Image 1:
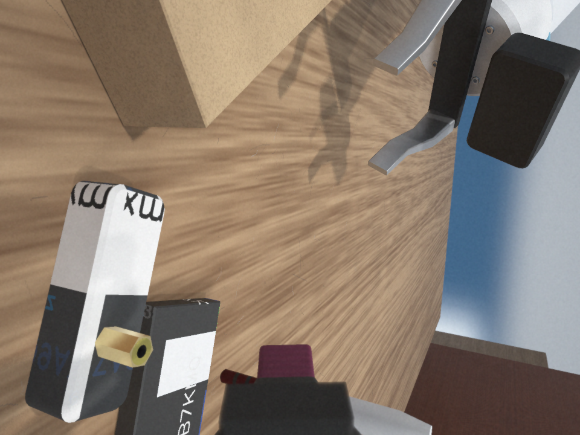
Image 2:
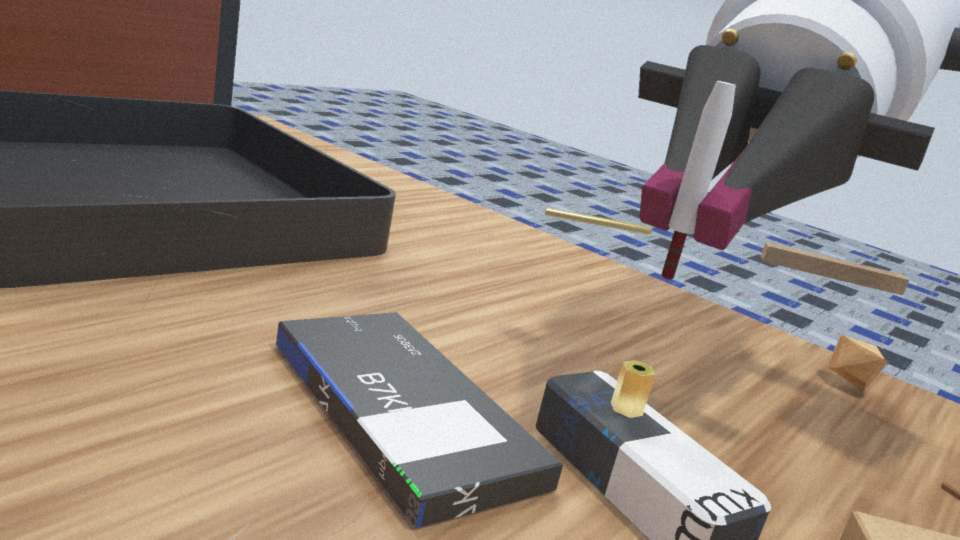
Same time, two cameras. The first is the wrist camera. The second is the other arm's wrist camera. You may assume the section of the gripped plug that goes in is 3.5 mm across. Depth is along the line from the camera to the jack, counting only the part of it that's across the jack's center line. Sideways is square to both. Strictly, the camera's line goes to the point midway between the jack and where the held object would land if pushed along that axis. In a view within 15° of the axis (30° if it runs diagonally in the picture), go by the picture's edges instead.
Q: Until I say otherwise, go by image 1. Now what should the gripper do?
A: It's lined up and straight, so guide it straight in.
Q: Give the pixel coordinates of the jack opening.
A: (141, 351)
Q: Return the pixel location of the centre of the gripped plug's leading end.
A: (222, 375)
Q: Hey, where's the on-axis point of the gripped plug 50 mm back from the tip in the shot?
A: (418, 433)
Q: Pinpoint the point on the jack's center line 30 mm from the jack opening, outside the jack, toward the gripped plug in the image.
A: (230, 378)
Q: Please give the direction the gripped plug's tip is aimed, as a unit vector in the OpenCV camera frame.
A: [-0.90, -0.10, 0.42]
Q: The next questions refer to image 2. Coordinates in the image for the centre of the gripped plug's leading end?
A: (666, 278)
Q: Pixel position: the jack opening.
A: (639, 368)
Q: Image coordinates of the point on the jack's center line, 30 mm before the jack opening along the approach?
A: (668, 269)
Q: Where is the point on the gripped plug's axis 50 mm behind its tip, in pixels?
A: (723, 92)
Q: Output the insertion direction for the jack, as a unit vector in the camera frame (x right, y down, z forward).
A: [-0.20, 0.92, 0.33]
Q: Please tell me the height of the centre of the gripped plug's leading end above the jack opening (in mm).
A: 27.7 mm
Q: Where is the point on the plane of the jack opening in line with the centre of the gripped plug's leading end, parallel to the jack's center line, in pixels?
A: (639, 368)
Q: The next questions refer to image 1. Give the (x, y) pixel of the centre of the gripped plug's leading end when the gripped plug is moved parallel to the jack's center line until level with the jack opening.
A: (141, 351)
